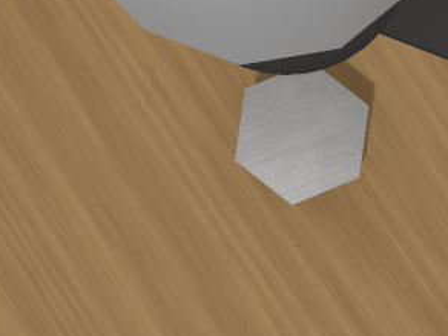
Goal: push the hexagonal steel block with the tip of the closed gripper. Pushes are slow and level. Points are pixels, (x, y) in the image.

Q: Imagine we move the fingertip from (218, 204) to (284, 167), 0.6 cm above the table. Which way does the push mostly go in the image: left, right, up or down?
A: right

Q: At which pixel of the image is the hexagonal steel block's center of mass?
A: (303, 133)

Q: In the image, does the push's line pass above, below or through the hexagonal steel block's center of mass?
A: Below it

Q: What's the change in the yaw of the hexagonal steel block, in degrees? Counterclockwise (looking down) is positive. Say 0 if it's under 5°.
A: 17
